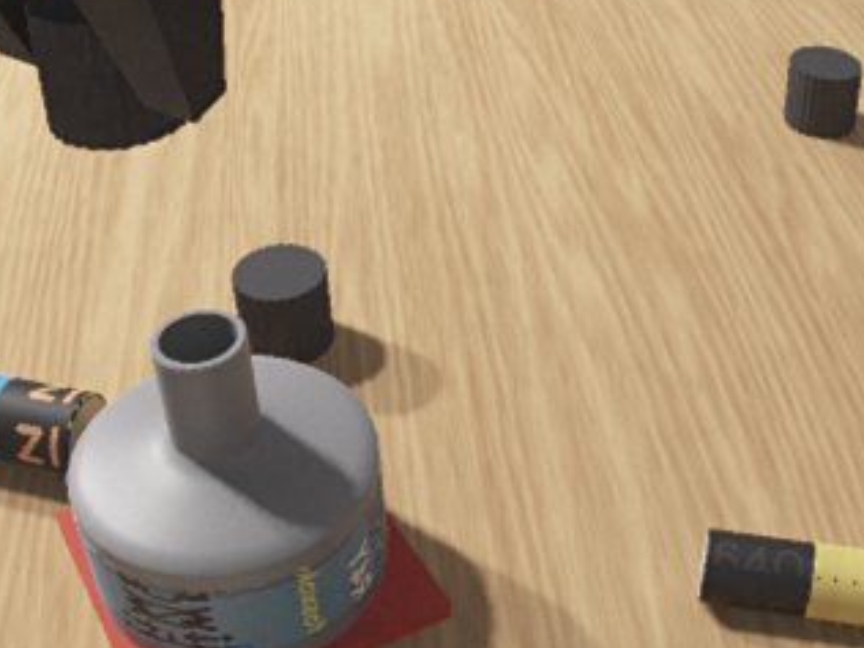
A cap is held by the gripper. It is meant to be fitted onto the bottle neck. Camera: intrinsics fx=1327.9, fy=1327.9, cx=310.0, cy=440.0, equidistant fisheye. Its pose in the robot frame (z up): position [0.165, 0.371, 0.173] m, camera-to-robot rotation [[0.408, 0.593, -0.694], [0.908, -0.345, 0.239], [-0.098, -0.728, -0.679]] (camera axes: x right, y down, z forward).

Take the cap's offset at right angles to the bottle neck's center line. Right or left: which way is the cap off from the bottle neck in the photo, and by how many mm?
Left, 3.4 mm
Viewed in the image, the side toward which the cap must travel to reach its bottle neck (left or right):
Right
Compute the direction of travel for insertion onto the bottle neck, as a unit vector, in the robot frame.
[0.00, 0.00, -1.00]
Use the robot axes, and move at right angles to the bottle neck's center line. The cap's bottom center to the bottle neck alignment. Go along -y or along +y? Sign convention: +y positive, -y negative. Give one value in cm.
0.39
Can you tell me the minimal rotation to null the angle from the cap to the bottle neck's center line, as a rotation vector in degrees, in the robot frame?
[2, -2, 0]
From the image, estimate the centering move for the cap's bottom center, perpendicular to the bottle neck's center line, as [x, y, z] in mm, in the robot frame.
[-1.7, 3.9, 0.0]
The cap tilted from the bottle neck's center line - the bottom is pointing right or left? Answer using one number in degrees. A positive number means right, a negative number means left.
-2
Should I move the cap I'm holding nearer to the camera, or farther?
I should move it farther.
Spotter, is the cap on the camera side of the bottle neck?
Yes
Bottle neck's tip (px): (197, 337)
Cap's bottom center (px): (122, 111)
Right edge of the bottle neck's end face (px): (246, 327)
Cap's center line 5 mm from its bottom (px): (116, 71)
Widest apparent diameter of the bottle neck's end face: 99 px
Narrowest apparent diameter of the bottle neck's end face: 60 px
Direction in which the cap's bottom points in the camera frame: [0.06, 0.72, 0.70]
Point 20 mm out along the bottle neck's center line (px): (171, 203)
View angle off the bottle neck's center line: 52 deg
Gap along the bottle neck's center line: 3.44 cm
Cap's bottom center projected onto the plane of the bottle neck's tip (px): (173, 355)
